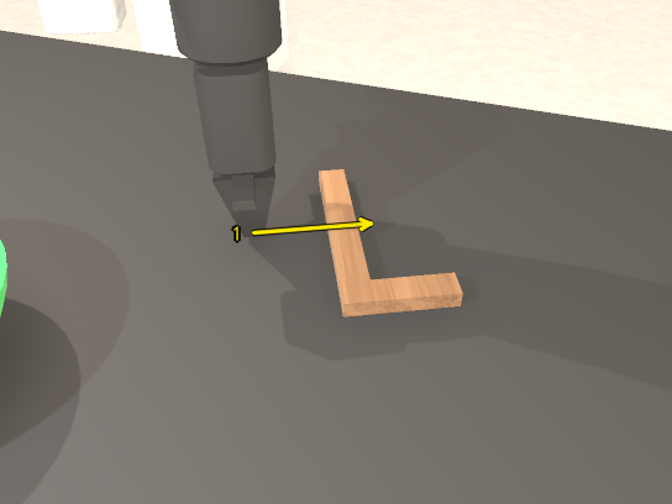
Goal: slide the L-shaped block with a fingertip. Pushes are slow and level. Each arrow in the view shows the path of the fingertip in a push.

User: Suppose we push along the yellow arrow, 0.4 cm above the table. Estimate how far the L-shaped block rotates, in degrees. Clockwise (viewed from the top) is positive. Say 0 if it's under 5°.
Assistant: 25
